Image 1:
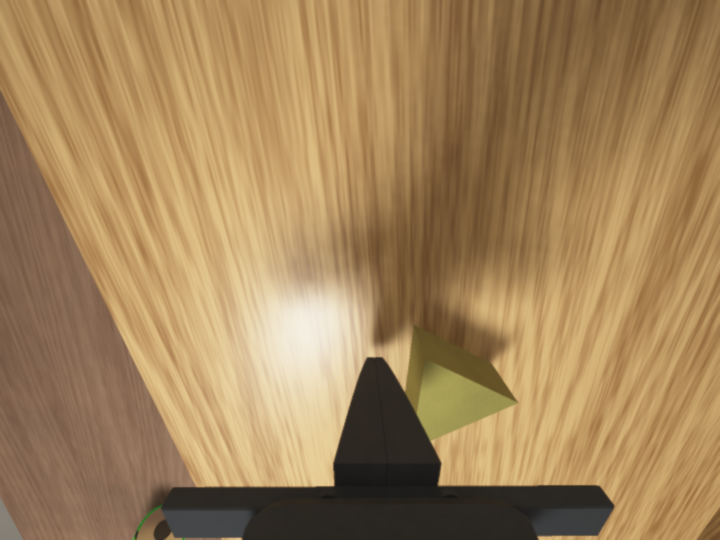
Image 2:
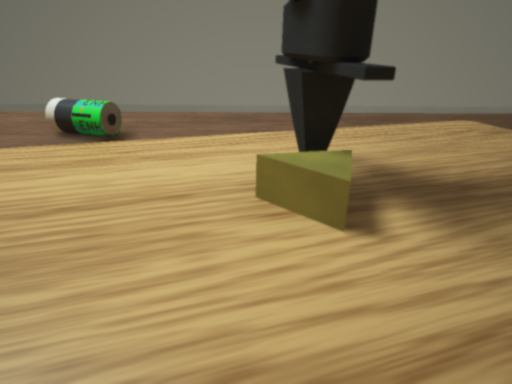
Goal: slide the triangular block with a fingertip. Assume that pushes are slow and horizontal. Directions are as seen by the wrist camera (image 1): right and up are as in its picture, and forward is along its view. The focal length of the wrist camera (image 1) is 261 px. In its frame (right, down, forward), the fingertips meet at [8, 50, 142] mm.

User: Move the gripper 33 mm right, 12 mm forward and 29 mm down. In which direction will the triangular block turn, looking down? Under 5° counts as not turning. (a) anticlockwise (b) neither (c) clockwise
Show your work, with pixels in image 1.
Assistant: The push goes from [374, 362] to [430, 405].
In image 1, it goes mostly right.
The center of mass is at [442, 384]. Projected to the push's height, it's at [440, 379].
The push's line passes below the center of mass.
Pushing right, below the center of mass, turns it counterclockwise.
Answer: a
